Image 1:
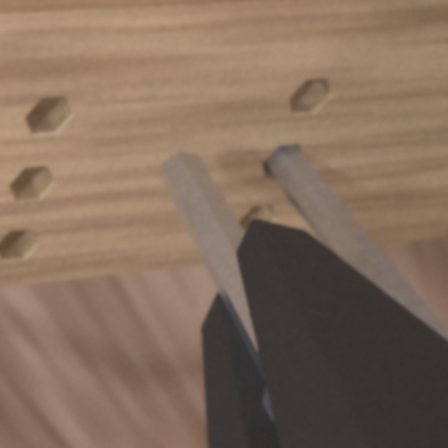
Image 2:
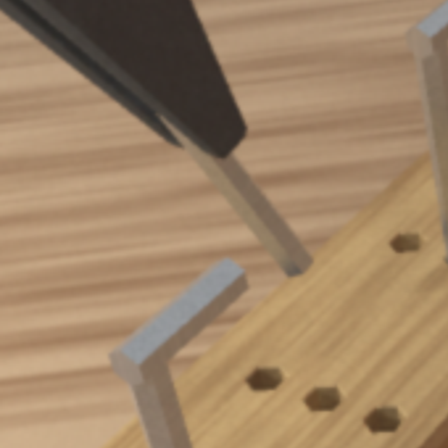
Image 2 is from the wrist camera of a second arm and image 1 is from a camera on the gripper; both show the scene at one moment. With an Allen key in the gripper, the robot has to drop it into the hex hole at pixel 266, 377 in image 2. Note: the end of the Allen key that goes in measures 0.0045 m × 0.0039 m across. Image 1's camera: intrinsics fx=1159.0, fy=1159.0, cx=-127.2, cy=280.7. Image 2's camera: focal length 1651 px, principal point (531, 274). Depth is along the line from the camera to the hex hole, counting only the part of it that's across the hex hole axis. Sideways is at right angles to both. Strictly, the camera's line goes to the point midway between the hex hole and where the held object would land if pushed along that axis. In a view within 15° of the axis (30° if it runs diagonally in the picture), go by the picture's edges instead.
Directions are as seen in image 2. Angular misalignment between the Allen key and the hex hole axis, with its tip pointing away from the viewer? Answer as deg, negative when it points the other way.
1
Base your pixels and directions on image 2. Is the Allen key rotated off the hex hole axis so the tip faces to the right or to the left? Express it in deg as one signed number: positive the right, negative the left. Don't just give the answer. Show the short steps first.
Tip at (300, 266)
10 mm back along its center line: (258, 212)
If it were straight, that would be at (285, 200)
The difference has a component of 29.3 px to the left
At about 8.24 px/mm, that's 29.3 / 8.24 = 3.6 mm
Its rear end leans asin(3.6 / 10) = 21° that way, so its tip points to the right
Answer: 21
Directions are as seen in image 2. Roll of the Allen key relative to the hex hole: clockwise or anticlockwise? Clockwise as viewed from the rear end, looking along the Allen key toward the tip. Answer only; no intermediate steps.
Clockwise
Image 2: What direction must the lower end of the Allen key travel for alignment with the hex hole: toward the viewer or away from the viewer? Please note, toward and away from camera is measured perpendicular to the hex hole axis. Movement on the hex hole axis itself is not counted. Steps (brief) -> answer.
Image 2: tip at (300, 266), hex hole at (266, 377)
Image 1: tip at (180, 168), hex hole at (49, 116)
Let g be the gap along the axis, d the offset away from image 2's camera, and s the offset to the right in image 2
s ≈ 7.4 mm
In image 2 it looks 12.6 mm out along the axis: 0.79 g + 0.62 d - 0.01 s = 12.6
In image 1 it looks 8.5 mm across the axis (right is positive): 0.98 d + 0.17 s = 8.5
Solving: g = 10.2 mm, d = 7.4 mm
Answer: Toward
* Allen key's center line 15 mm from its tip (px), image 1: (218, 237)
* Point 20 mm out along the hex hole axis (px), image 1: (125, 242)
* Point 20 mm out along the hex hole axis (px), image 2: (233, 249)
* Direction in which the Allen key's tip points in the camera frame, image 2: [0.43, 0.65, 0.62]
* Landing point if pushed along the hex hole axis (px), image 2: (315, 330)
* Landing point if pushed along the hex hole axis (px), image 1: (139, 109)
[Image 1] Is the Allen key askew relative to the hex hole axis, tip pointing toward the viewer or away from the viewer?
Away
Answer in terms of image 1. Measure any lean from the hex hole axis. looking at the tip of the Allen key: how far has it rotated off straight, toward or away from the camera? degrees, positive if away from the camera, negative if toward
+21°
